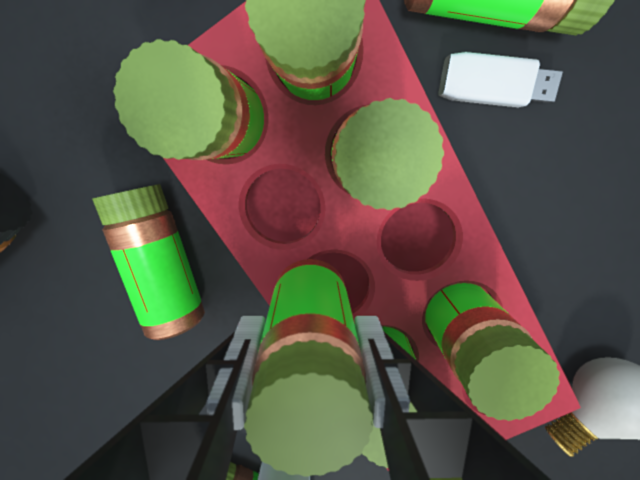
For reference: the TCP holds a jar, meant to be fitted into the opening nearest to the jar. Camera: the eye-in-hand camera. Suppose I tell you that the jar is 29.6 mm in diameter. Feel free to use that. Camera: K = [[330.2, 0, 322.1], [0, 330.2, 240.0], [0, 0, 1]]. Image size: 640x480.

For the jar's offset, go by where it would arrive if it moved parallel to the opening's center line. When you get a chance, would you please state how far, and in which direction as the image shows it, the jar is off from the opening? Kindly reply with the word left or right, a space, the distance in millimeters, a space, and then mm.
left 10.1 mm
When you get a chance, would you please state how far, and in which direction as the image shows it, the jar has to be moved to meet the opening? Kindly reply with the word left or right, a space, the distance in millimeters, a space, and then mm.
right 10.1 mm
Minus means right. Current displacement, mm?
10.1 mm
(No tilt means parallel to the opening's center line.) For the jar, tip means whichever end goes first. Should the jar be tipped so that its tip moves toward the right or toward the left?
Its tip should move toward the right.
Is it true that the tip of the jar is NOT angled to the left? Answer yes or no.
no
